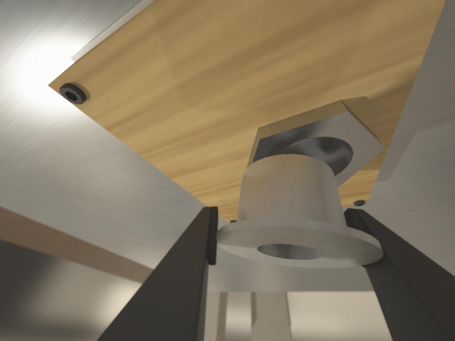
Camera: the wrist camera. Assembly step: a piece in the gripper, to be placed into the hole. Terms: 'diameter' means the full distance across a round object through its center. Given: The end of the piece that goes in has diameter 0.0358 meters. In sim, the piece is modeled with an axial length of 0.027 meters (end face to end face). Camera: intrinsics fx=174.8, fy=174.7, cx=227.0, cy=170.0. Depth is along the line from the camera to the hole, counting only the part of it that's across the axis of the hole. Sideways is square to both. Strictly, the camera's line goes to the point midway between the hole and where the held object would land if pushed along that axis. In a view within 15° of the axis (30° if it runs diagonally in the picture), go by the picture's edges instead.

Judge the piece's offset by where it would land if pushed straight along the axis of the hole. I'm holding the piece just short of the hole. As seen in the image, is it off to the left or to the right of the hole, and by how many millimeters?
To the left, 10.6 mm
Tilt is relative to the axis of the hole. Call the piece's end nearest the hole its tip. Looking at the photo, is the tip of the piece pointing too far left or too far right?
It's pointing too far right.
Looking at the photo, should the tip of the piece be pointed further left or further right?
It should be pointed further left.
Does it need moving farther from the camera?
Yes.
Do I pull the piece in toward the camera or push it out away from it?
Push it out away from the camera, 8.7 mm.
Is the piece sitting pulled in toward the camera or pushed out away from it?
Pulled in toward the camera, 8.7 mm.
